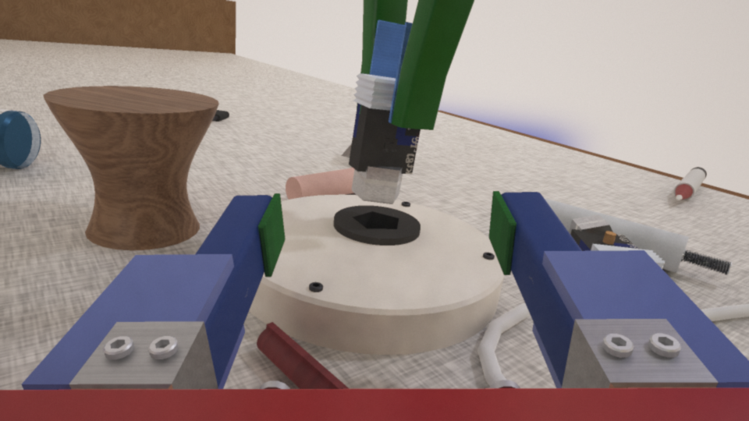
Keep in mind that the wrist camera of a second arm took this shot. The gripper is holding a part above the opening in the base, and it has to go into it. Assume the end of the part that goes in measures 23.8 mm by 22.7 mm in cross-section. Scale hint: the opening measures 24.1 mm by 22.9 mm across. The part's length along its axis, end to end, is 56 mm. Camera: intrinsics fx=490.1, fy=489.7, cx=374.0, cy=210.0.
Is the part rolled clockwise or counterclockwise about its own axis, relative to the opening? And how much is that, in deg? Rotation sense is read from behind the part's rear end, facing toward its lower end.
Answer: clockwise, 6°
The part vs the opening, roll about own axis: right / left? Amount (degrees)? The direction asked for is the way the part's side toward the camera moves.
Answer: left, 6°
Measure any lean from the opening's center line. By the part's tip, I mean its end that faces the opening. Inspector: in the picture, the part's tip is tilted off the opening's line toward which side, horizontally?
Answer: Left
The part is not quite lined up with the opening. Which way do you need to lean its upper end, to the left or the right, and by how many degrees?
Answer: To the left, 3°
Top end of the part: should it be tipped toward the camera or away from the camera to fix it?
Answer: toward
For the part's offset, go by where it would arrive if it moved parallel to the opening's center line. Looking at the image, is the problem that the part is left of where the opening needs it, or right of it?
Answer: It's left of it.
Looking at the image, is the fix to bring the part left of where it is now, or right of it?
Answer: The fix is to bring it right.
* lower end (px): (375, 196)
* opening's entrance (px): (377, 220)
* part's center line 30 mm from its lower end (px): (386, 135)
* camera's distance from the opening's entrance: 24.2 cm
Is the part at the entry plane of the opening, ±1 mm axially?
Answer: no
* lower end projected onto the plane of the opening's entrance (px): (373, 220)
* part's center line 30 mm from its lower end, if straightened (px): (382, 135)
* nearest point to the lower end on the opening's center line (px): (380, 197)
